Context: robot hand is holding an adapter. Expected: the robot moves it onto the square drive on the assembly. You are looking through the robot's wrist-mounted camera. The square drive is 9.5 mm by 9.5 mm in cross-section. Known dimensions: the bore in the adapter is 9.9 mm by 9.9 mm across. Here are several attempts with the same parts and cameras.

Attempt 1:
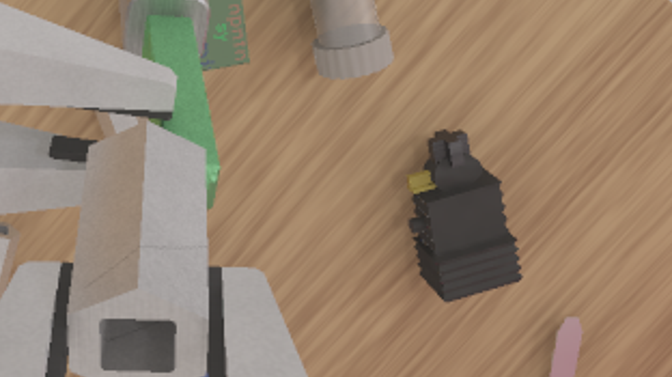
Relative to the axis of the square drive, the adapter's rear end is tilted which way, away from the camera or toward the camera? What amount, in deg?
away, 1°
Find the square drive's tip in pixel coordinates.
(190, 193)
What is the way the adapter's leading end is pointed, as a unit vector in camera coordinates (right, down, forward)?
[0.04, -0.55, 0.84]

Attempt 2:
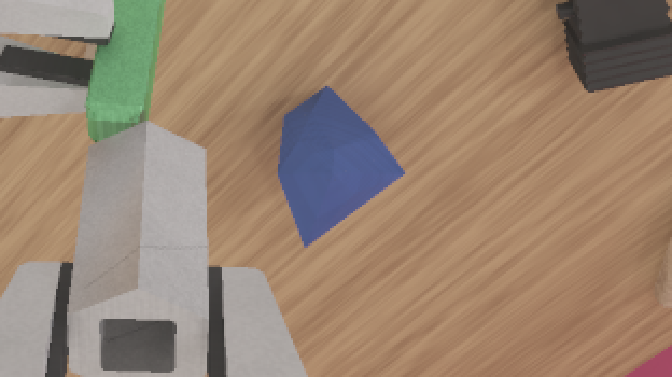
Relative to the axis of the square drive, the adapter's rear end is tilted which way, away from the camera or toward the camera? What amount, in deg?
toward, 16°
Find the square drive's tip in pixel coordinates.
(114, 132)
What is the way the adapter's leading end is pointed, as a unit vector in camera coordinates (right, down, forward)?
[0.04, -0.55, 0.84]

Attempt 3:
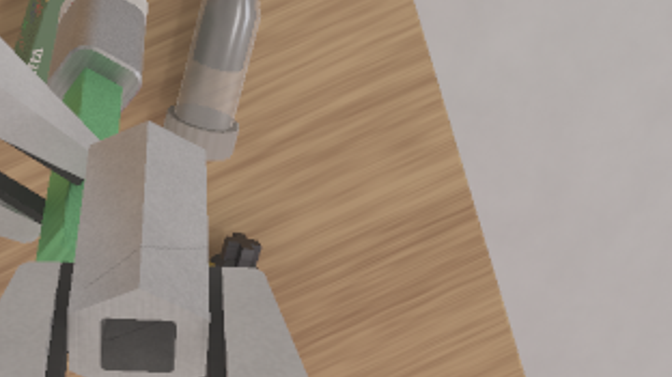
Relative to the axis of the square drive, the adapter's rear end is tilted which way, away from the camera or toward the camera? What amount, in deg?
0°
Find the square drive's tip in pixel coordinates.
(70, 264)
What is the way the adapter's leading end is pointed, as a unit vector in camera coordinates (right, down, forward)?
[0.04, -0.55, 0.84]

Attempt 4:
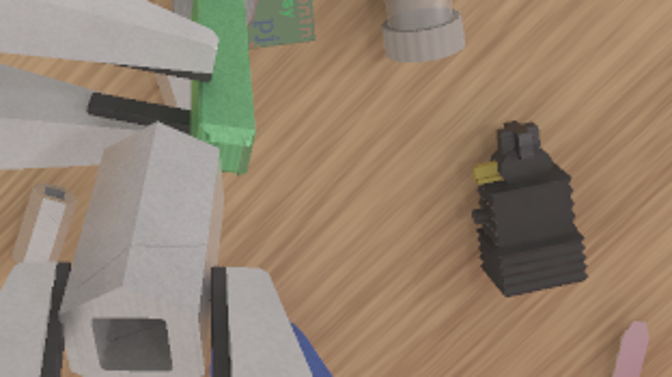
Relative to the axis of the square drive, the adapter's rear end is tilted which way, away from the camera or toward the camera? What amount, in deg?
toward, 1°
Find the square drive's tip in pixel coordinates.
(223, 156)
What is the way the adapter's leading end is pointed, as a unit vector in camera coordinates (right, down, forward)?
[0.14, -0.53, 0.83]

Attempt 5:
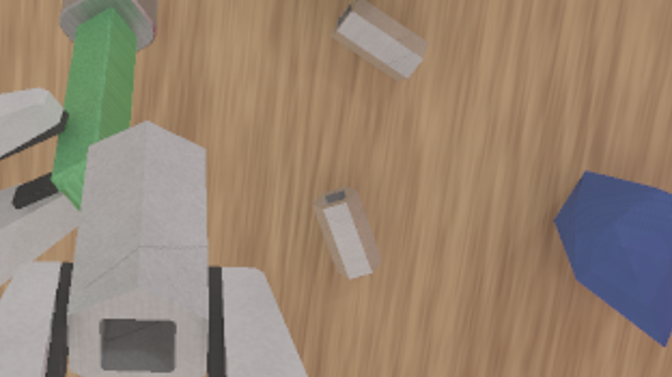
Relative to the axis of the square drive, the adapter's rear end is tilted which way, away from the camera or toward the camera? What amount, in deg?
0°
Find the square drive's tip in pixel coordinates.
(87, 192)
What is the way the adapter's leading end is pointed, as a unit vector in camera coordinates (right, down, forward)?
[0.04, -0.55, 0.84]

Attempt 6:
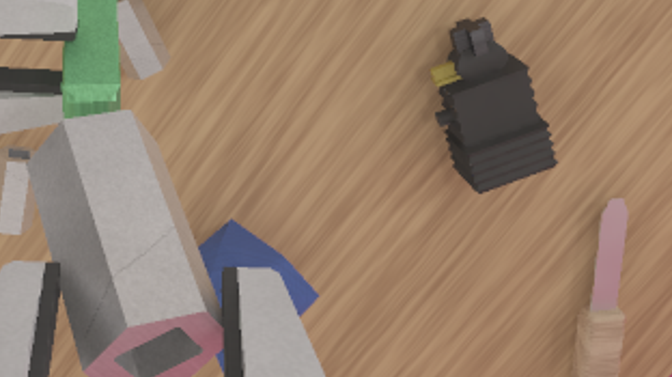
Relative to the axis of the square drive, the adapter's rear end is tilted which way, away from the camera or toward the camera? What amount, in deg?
away, 10°
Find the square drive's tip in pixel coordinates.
(91, 115)
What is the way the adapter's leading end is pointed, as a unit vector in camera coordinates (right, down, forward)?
[-0.28, -0.70, 0.66]

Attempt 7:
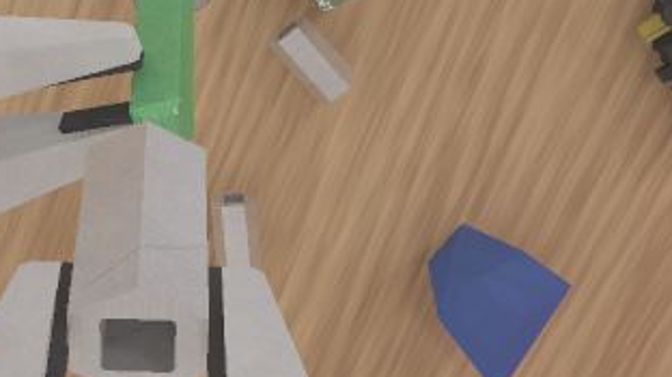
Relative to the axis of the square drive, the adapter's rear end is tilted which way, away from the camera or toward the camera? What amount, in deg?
0°
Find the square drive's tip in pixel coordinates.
(161, 131)
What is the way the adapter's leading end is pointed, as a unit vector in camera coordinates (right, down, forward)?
[0.03, -0.55, 0.84]

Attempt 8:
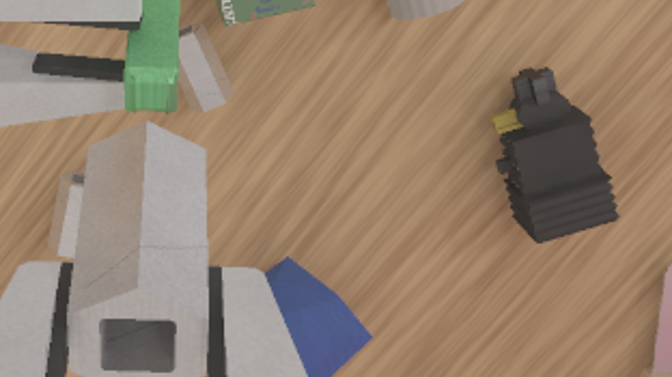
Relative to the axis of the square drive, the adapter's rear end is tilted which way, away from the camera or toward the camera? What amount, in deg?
0°
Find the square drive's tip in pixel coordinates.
(150, 96)
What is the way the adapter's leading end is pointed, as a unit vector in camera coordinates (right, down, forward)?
[0.04, -0.55, 0.84]
